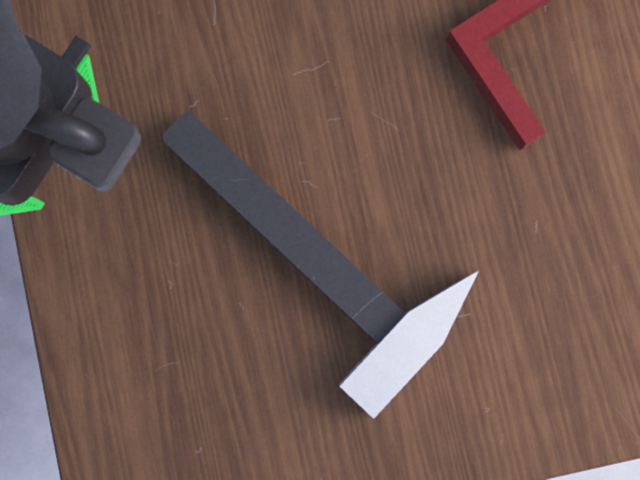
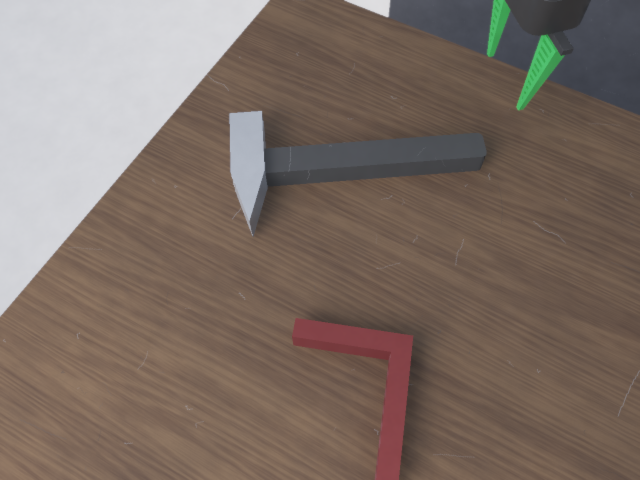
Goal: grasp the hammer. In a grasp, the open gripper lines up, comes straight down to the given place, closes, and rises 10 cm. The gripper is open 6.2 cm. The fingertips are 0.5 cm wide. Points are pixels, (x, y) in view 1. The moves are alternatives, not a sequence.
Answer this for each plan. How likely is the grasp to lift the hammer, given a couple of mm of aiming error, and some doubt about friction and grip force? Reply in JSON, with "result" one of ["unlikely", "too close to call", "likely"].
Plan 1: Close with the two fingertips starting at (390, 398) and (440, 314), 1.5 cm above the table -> {"result": "unlikely"}
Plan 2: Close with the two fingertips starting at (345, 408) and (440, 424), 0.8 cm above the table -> {"result": "unlikely"}
